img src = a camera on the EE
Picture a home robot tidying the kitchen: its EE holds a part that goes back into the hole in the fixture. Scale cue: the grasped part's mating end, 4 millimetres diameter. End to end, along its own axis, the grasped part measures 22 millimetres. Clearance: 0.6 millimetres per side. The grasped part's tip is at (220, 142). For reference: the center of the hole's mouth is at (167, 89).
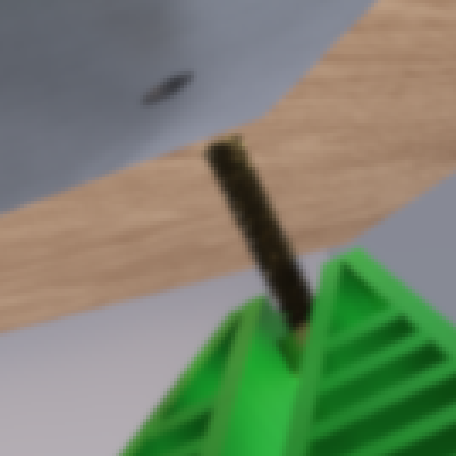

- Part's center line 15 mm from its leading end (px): (293, 297)
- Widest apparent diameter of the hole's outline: 61 px
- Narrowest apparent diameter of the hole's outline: 16 px
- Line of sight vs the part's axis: 79 degrees
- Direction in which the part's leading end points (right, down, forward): [-0.43, -0.90, -0.02]
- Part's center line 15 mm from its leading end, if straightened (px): (306, 290)
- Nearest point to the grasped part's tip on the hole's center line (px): (197, 141)
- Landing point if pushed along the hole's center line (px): (191, 92)

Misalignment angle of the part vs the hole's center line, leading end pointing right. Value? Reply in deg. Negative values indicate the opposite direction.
5

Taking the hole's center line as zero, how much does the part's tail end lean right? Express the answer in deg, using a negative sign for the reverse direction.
-5

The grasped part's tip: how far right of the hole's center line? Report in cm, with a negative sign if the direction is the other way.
0.17

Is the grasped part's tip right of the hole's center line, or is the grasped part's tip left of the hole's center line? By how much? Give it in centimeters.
Right, 0.17 cm

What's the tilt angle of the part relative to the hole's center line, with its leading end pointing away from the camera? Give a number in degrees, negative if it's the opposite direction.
-1

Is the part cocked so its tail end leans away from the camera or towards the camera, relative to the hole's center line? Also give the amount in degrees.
Away, 1 degree

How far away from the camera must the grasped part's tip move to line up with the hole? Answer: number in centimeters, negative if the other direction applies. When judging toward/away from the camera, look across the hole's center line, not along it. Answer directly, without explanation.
-0.50

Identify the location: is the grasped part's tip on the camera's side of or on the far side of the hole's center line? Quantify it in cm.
Far side, 0.50 cm
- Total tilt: 5 degrees
